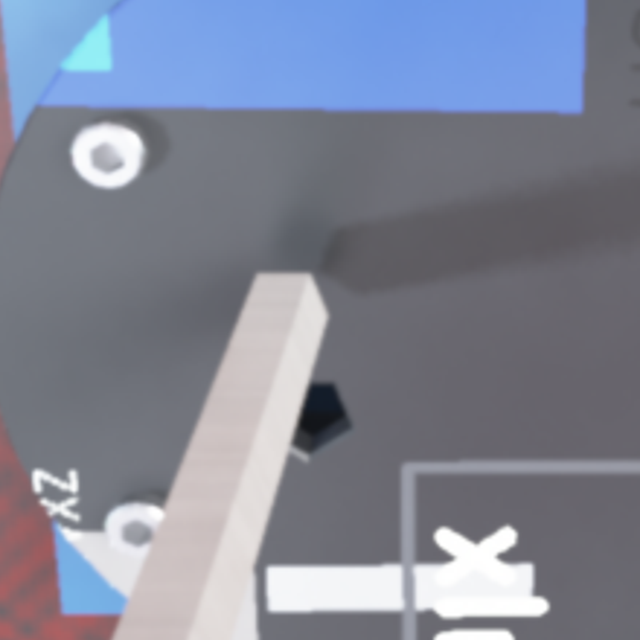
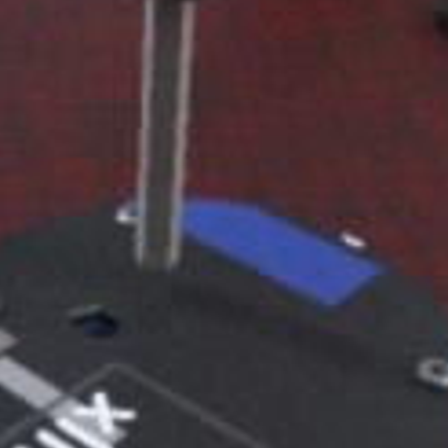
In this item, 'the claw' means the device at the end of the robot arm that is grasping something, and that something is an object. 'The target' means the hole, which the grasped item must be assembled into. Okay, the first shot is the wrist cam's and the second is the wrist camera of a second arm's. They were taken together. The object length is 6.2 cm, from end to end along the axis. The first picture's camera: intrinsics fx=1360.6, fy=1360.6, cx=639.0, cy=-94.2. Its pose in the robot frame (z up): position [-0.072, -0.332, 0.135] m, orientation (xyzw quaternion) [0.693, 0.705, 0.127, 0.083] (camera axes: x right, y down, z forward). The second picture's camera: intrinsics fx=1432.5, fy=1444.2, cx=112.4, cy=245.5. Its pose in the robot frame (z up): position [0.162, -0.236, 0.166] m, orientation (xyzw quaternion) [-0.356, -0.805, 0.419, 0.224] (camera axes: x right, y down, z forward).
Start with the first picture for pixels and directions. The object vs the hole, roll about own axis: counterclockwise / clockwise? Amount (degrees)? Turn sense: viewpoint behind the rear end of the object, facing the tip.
0.2 deg counterclockwise
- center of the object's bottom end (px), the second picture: [156, 261]
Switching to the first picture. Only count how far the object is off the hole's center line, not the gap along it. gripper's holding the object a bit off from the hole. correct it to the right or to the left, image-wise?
to the right
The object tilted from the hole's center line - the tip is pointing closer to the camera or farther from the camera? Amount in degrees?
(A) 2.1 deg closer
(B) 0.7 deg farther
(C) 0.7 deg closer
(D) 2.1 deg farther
A
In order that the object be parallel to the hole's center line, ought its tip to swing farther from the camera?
yes
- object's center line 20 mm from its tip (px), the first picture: [229, 462]
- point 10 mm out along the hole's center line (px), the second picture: [99, 272]
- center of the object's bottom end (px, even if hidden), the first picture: [286, 300]
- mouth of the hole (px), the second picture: [96, 322]
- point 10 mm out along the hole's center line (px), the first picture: [286, 493]
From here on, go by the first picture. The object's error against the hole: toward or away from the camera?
Toward
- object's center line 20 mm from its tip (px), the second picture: [161, 160]
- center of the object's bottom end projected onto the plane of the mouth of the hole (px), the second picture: [154, 283]
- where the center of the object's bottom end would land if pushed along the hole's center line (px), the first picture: [295, 272]
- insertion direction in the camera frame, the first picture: [-0.06, -0.29, 0.95]
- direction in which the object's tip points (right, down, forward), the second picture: [-0.02, 0.83, 0.56]
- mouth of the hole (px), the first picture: [306, 418]
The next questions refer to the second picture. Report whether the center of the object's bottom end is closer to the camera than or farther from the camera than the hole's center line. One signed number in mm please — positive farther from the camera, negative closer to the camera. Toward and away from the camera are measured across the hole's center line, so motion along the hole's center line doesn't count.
+12.6
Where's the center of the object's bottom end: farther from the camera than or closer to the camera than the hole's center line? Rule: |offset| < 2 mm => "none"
farther
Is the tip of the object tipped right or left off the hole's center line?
right
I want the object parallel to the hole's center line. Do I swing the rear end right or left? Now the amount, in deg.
2.2 deg right
